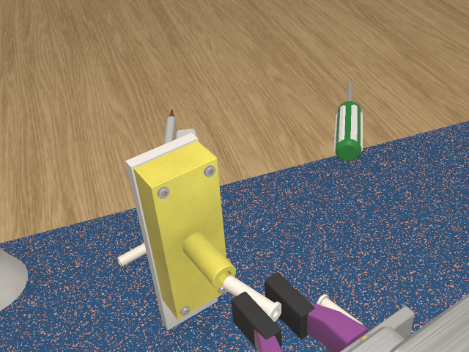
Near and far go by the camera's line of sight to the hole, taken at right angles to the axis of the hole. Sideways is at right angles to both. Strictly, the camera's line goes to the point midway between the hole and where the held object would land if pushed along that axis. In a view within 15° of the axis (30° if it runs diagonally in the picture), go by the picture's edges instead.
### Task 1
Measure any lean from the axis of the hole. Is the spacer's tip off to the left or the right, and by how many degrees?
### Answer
The left, 13°
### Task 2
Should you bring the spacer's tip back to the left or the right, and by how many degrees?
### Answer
The right, 13°
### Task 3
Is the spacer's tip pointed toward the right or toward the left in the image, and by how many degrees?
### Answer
Toward the left, 13°
